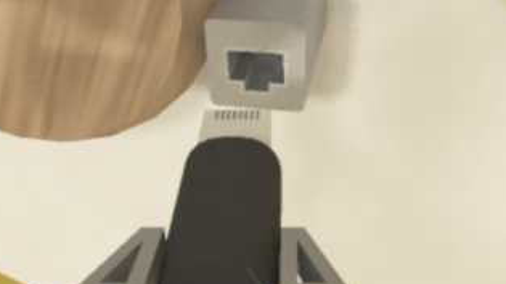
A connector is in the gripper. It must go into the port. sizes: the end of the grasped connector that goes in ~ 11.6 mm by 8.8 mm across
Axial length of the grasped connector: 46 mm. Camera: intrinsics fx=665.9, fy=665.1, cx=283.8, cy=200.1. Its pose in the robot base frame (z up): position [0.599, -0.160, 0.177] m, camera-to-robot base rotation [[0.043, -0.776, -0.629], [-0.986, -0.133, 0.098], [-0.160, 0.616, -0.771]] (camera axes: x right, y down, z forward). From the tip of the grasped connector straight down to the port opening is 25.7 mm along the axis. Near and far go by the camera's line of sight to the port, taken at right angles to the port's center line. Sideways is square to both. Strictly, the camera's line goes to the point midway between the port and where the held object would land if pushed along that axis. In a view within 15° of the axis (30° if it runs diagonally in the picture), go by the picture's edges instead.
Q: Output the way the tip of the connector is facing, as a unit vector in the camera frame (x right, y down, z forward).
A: [0.00, -0.56, 0.83]

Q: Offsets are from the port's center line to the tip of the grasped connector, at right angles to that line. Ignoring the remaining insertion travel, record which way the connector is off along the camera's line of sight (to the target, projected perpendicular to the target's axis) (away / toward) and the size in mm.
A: Toward, 2.3 mm

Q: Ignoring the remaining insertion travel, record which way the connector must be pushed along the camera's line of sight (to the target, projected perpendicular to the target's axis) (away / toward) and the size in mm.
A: Away, 2.3 mm

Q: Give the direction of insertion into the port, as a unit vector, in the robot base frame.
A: [0.00, 0.00, -1.00]

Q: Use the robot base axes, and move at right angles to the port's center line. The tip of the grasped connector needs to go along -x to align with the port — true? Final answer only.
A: Yes

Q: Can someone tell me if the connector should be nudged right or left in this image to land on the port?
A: It should be nudged left.

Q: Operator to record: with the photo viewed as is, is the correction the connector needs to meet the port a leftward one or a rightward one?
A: Leftward

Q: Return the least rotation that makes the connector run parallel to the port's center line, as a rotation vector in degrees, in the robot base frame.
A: [-9, -5, 0]

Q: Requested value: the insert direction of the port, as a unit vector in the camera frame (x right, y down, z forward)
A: [0.16, -0.62, 0.77]

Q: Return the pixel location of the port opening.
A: (255, 67)

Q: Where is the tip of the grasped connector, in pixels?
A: (238, 125)

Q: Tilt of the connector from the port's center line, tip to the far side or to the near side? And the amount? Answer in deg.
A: Far side, 8°

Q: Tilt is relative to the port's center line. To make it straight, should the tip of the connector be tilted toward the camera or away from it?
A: The tip should be tilted 8° toward the camera.

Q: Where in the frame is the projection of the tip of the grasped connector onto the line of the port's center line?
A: (228, 133)

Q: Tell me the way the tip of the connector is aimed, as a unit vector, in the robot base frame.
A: [-0.09, 0.16, -0.98]

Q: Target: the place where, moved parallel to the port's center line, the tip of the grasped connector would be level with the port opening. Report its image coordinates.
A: (265, 60)
